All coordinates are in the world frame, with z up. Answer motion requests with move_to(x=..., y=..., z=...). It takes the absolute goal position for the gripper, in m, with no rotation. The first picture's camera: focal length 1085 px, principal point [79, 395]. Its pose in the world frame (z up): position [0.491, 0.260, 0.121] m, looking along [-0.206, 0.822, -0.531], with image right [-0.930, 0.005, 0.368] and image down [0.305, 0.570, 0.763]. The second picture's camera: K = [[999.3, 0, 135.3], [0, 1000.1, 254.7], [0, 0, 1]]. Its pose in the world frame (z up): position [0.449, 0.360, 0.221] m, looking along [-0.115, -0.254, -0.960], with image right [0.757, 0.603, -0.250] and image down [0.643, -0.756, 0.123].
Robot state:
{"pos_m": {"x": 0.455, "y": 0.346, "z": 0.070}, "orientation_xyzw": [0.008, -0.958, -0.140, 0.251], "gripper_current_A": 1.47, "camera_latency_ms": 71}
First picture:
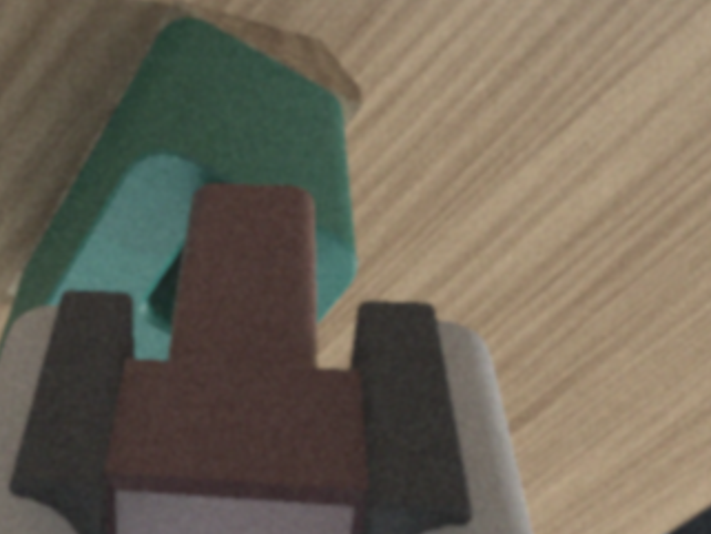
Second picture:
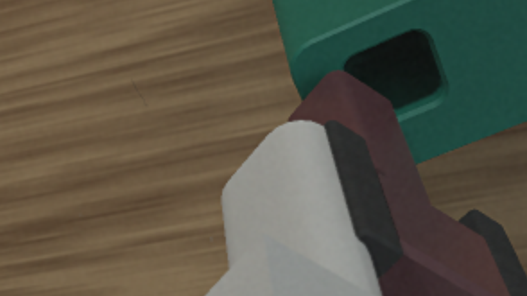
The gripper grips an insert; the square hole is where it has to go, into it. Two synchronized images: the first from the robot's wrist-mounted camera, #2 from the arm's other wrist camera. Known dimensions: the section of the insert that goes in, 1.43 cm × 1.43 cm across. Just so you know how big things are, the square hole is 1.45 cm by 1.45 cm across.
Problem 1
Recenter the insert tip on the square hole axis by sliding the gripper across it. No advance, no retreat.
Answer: move_to(x=0.459, y=0.356, z=0.071)
